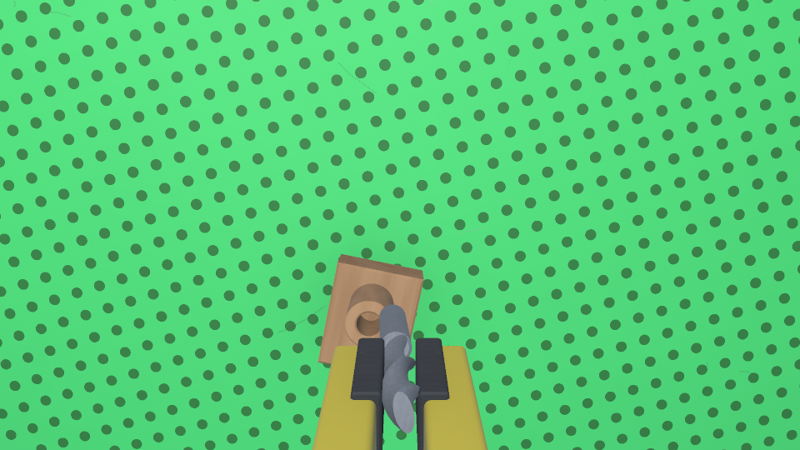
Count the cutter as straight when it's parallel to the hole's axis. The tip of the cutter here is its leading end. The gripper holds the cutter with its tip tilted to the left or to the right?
The tip is tilted to the left.
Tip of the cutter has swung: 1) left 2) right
1
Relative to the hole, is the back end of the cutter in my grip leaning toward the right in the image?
Yes
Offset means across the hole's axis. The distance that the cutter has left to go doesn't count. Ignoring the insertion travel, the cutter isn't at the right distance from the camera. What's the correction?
Move it farther from the camera.
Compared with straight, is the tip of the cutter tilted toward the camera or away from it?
The tip is tilted 5° away from the camera.
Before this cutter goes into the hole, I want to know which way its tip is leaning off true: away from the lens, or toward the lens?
Away from the lens
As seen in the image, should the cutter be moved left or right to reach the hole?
Left
